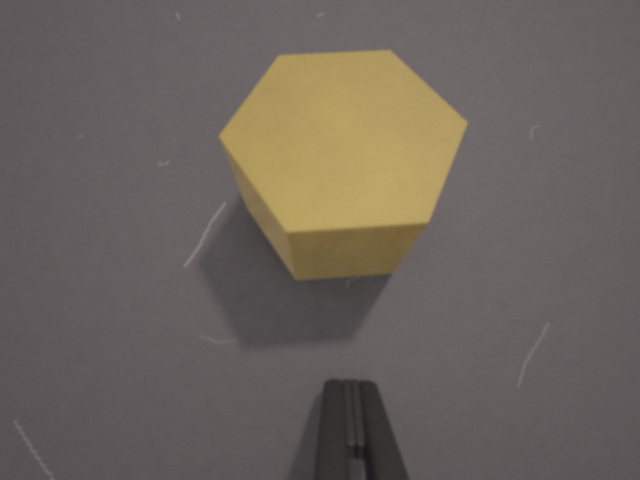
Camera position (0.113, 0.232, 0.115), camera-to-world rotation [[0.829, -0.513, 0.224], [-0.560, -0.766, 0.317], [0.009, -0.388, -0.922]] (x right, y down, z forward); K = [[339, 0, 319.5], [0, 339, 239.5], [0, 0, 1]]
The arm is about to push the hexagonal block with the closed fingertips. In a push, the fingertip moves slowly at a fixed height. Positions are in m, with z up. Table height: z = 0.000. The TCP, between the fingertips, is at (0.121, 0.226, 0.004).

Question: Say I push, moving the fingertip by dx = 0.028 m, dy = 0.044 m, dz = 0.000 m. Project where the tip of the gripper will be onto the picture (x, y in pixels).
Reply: (342, 228)

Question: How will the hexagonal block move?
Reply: It slides along with almost no turn.
